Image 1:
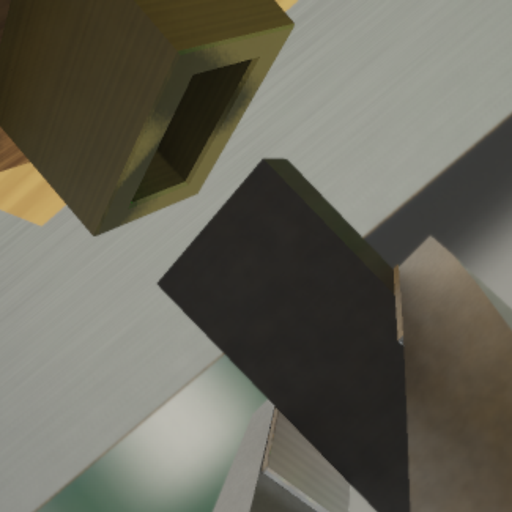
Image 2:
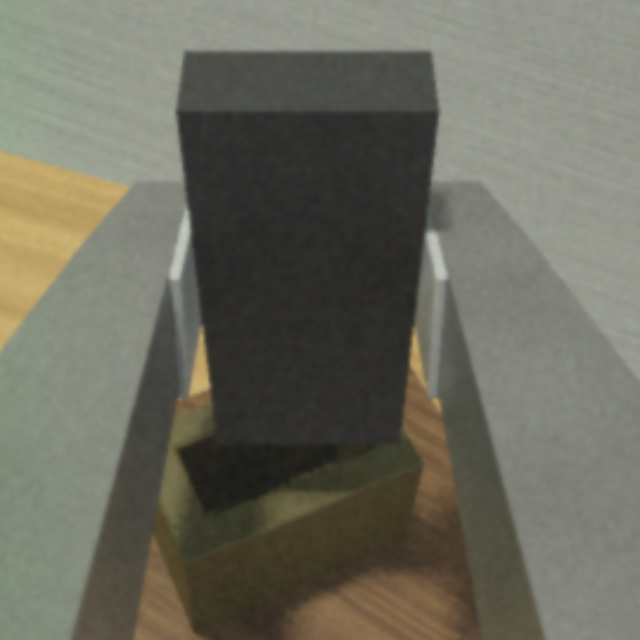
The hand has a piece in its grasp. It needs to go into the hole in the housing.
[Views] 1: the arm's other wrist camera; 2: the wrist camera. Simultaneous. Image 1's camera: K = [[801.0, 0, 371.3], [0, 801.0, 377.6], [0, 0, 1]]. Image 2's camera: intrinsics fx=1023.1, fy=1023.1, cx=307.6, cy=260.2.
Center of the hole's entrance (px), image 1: (190, 136)
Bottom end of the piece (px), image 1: (221, 221)
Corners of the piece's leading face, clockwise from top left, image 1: (262, 158), (287, 158), (186, 275), (156, 283)
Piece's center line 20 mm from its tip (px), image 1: (306, 308)
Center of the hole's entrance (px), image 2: (276, 446)
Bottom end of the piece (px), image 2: (308, 414)
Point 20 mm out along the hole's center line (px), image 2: (279, 381)
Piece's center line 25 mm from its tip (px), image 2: (308, 311)
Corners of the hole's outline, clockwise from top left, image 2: (175, 447), (340, 383), (376, 446), (206, 516)
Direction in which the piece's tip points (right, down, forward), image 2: [0.00, 0.68, 0.74]
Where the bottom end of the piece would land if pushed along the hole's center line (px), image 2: (304, 459)
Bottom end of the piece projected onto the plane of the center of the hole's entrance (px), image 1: (166, 156)
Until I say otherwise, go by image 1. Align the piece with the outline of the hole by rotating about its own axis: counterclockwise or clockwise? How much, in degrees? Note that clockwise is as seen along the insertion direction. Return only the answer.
26° counterclockwise
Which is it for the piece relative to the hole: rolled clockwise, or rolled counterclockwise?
Clockwise
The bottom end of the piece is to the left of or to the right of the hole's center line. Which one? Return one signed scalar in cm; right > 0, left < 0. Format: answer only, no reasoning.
-0.51
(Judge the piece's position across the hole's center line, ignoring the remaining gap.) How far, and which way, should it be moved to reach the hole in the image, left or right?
5.1 mm right
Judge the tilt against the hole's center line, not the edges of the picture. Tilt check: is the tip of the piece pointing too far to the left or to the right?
left
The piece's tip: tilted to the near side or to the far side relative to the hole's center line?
Near side
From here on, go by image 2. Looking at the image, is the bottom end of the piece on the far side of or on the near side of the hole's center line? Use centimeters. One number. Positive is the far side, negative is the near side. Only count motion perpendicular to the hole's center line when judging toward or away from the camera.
-0.20
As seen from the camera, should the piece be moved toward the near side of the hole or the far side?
far
